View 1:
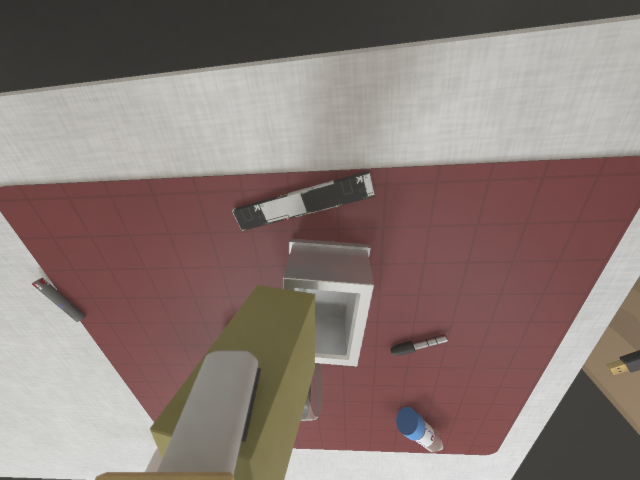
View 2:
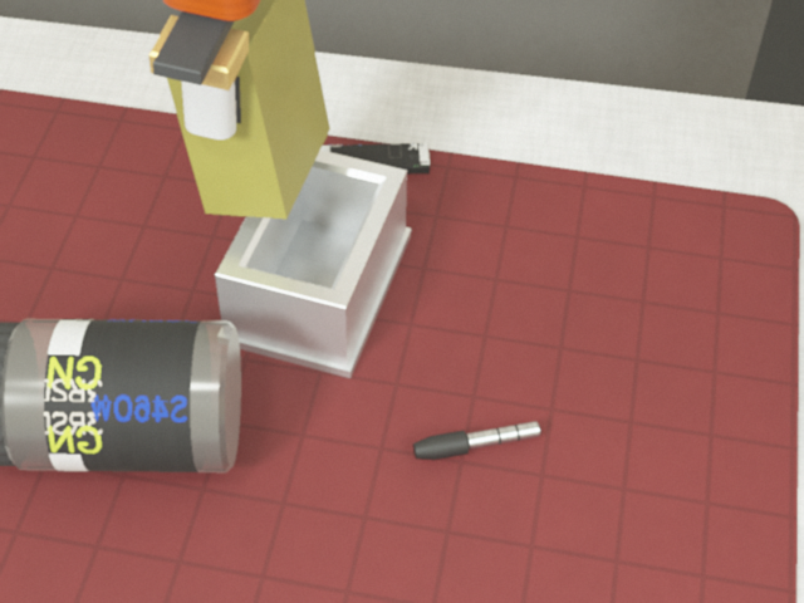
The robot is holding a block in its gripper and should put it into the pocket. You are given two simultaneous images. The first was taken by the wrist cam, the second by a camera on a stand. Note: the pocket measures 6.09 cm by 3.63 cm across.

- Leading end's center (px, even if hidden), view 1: x=288, y=328
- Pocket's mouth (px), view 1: x=324, y=327
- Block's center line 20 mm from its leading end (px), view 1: x=275, y=355
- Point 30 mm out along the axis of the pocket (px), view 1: x=322, y=370
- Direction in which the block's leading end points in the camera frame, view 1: [0.22, -0.39, 0.89]
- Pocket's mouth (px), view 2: x=314, y=220
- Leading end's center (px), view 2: x=269, y=170
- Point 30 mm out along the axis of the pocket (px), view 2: x=311, y=167
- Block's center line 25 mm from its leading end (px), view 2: x=257, y=121
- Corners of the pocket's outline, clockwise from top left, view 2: x=298, y=160, x=379, y=179, x=331, y=285, x=244, y=263
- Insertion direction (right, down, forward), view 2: [-0.01, 0.64, 0.77]
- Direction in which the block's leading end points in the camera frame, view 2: [0.13, 0.73, 0.68]
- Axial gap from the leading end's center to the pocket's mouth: 11.6 mm
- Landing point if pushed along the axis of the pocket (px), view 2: x=271, y=190
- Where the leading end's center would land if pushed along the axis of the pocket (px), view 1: x=290, y=313

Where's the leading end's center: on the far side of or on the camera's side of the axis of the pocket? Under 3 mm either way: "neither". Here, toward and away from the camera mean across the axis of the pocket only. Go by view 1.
Camera's side

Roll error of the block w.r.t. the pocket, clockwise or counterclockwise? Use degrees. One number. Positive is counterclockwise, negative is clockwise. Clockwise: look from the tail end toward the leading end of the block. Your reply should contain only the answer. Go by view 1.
3

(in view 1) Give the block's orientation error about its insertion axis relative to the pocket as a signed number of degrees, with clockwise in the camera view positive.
-3°

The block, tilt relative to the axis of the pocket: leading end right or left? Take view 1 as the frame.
Right

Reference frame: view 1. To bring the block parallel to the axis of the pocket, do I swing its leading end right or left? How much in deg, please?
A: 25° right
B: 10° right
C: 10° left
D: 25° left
C

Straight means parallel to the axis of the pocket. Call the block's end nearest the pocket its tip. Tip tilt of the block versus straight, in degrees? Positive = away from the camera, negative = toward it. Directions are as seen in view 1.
+4°

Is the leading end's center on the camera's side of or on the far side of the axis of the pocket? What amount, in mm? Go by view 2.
18.2 mm to the far side

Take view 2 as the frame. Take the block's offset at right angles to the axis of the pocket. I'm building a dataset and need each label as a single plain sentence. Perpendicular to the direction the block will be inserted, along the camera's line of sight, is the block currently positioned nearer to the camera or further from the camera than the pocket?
It is positioned further from the camera.
